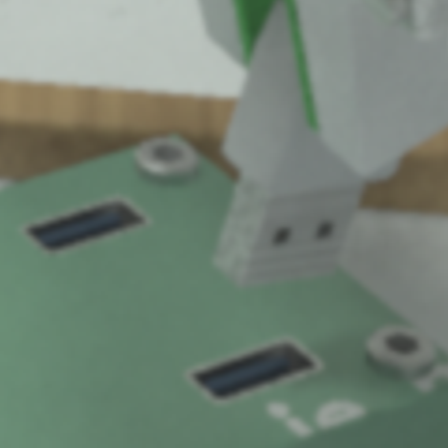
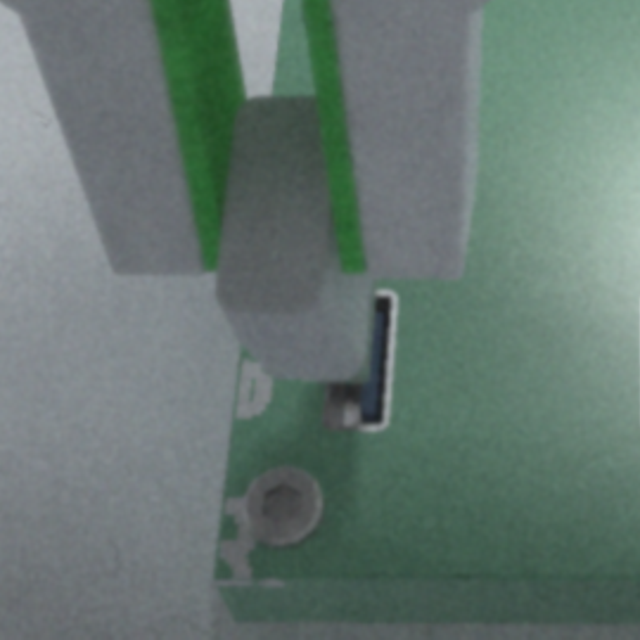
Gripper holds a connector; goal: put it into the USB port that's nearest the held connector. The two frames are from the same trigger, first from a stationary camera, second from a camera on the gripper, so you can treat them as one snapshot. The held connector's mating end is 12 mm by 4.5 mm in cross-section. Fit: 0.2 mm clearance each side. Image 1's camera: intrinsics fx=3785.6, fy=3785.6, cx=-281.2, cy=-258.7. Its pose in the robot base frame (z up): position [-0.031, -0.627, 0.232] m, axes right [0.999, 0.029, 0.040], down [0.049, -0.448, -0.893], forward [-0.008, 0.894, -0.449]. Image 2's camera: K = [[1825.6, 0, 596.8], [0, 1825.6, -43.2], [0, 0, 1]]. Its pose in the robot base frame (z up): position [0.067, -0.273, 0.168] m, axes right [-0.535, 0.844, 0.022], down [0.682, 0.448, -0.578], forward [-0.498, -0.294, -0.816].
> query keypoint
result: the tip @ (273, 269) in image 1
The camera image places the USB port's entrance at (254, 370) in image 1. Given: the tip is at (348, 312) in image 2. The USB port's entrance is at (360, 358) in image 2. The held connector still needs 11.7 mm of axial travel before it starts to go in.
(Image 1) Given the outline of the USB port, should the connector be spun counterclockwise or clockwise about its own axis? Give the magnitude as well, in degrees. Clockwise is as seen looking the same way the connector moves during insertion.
counterclockwise, 2°
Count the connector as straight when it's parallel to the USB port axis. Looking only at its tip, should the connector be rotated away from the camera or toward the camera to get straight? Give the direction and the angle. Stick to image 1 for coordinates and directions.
Away from the camera, 4°
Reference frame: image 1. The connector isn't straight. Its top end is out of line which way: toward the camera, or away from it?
away
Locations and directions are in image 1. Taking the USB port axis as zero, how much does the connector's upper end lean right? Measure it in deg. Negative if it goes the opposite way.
+10
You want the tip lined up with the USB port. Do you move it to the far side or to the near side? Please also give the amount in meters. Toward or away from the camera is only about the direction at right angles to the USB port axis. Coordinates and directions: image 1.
near side, 0.001 m
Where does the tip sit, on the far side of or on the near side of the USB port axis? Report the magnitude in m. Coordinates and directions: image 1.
far side, 0.001 m
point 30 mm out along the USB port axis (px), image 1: (286, 109)
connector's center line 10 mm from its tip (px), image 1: (301, 182)
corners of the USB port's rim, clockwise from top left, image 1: (187, 374), (288, 340), (319, 366), (218, 402)
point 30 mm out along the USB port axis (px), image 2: (327, 201)
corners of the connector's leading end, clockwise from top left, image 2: (328, 242), (380, 243), (368, 384), (314, 383)
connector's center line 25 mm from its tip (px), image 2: (290, 221)
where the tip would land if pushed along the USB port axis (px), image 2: (359, 367)
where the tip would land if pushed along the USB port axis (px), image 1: (260, 368)
